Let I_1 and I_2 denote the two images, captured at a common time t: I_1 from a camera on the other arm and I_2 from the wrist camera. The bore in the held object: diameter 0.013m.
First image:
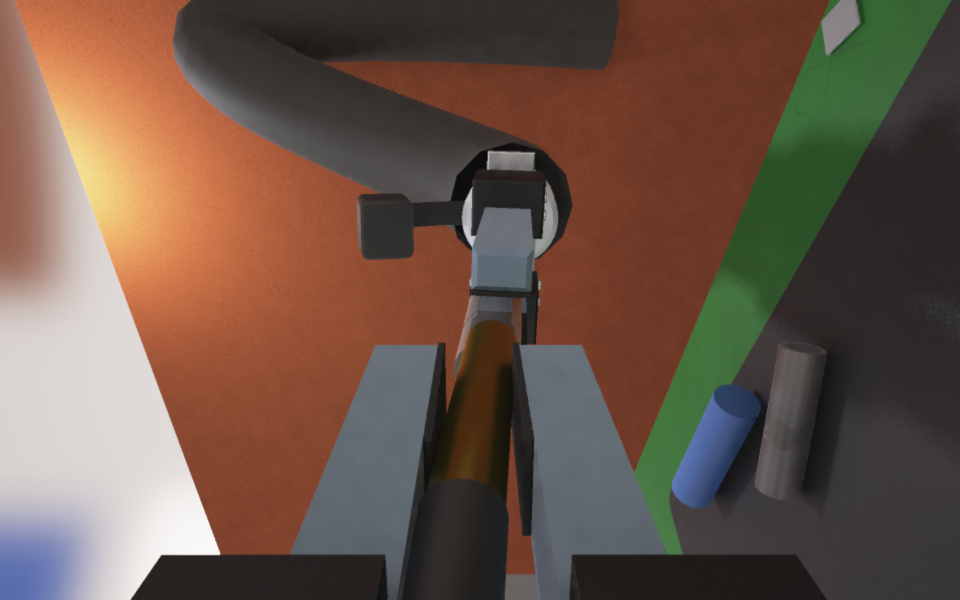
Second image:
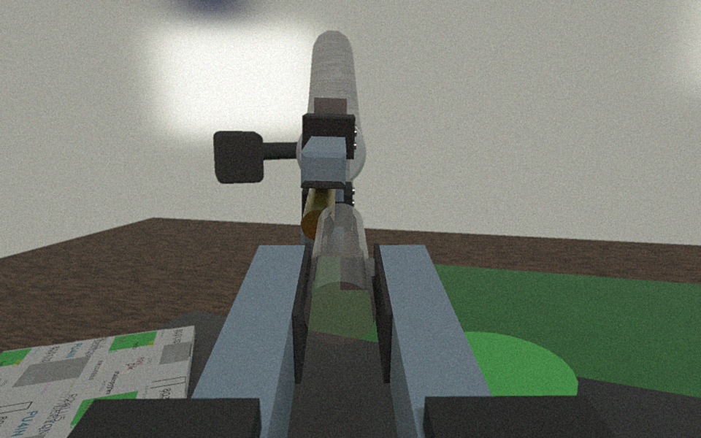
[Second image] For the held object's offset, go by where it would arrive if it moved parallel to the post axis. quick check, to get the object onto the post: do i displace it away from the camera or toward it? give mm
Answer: away from the camera, 1.6 mm
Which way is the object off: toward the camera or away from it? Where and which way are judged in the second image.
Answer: Toward the camera, 1.6 mm.
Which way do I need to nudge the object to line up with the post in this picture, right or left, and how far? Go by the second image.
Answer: Left, 8.6 mm
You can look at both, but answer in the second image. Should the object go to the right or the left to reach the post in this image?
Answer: The left
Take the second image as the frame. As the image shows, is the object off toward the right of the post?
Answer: Yes
